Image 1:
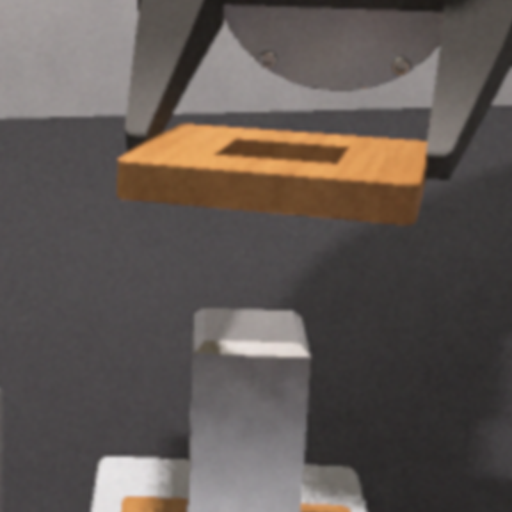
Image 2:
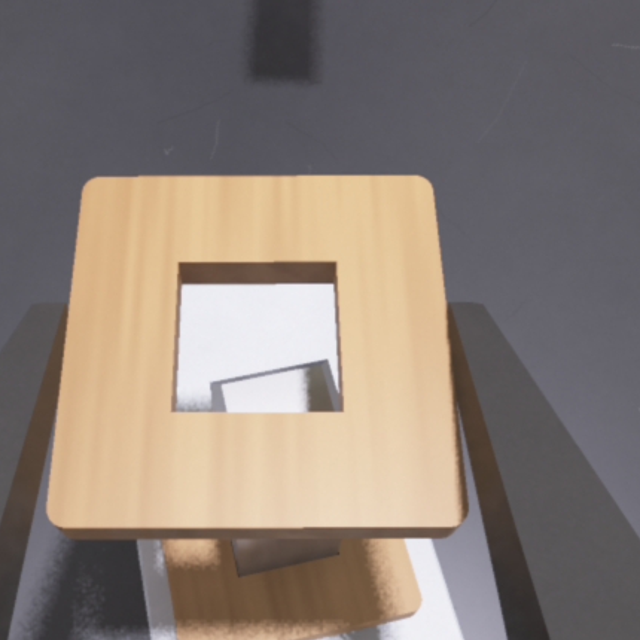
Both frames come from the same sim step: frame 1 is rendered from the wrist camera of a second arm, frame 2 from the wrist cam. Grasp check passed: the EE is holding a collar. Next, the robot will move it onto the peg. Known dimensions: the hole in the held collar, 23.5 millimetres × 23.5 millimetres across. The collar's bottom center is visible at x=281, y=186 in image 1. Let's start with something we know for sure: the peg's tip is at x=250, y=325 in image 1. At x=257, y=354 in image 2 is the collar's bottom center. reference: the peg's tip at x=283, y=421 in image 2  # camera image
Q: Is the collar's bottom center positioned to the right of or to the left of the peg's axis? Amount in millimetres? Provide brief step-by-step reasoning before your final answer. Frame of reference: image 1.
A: Bottom at x=281, y=186, peg at x=250, y=325
Gap along the axis ≈ 29.4 mm
Pushed straight on, it lands at x=273, y=324
Its miss has a component of 23.6 px right
Scale that way ≈ 4.9 px/mm
Offset = 23.6 / 4.9 = 4.8 mm
=> right, 4.8 mm

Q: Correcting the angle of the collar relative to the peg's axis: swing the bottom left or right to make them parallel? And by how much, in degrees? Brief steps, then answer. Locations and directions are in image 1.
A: Bottom at x=281, y=186
10 mm back along its center line: x=284, y=136
If it were straight, that would be at x=283, y=137
The difference has a component of 0.9 px right
At about 5.14 px/mm, that's 0.9 / 5.14 = 0.2 mm
Its top leans asin(0.2 / 10) = 1° that way, so its bottom points left
=> right, 1 deg

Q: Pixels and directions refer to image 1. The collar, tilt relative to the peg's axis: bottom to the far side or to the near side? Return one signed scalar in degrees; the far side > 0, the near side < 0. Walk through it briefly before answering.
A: Bottom at x=281, y=186
10 mm back along its center line: x=284, y=136
If it were straight, that would be at x=283, y=137
The difference has a component of 0.7 px to the far side
At about 1.04 px/mm, that's 0.7 / 1.04 = 0.7 mm
Its top leans asin(0.7 / 10) = 4° that way, so its bottom points to the near side
=> -4

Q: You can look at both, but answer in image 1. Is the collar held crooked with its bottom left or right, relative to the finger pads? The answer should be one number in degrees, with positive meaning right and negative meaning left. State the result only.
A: 0

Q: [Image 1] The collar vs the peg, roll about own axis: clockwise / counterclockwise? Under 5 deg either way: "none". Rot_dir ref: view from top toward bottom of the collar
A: clockwise

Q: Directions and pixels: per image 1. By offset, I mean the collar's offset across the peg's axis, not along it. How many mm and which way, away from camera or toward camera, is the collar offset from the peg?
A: 1.1 mm away from the camera.

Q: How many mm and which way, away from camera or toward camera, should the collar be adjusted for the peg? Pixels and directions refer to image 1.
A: 1.1 mm toward the camera.
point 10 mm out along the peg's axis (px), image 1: x=252, y=279
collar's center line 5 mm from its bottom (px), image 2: x=257, y=340
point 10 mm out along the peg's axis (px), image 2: x=284, y=397
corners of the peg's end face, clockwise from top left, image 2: x=221, y=384, x=321, y=365, x=348, y=459, x=242, y=482
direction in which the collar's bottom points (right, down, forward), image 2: [0.01, 0.47, 0.88]
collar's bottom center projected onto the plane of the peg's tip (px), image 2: x=257, y=430

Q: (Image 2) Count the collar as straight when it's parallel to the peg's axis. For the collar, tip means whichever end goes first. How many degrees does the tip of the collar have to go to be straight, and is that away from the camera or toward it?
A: 4°, toward the camera

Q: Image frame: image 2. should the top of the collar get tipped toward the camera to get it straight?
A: no

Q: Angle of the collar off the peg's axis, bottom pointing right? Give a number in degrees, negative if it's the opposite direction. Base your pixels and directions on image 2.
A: 0
